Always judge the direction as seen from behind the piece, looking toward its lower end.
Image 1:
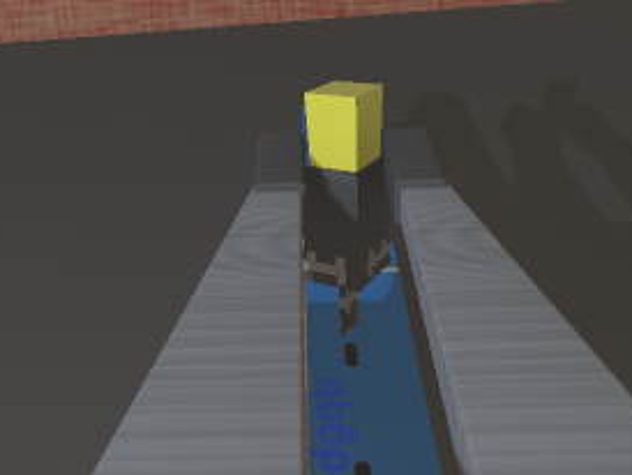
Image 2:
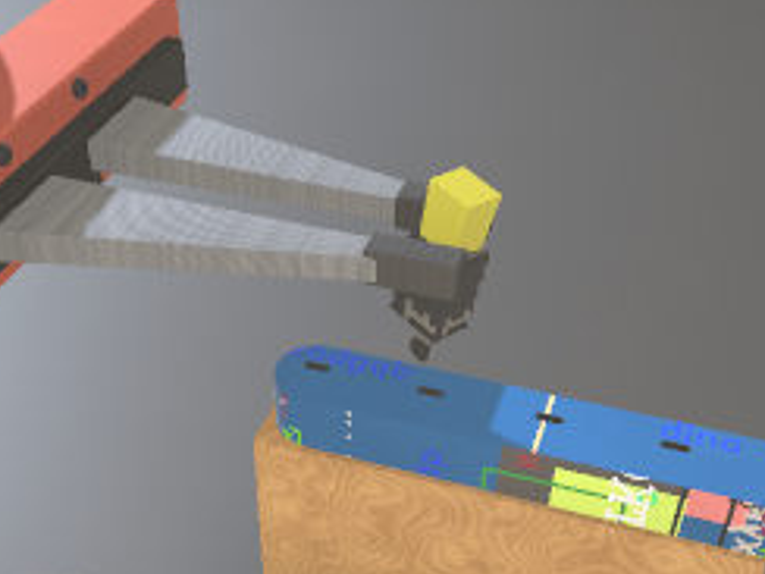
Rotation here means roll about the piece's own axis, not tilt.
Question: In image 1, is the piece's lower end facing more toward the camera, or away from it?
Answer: Away
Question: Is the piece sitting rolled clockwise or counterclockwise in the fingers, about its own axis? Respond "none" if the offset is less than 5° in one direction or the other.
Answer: Clockwise
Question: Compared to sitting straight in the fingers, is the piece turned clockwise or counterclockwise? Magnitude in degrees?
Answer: Clockwise, 29°
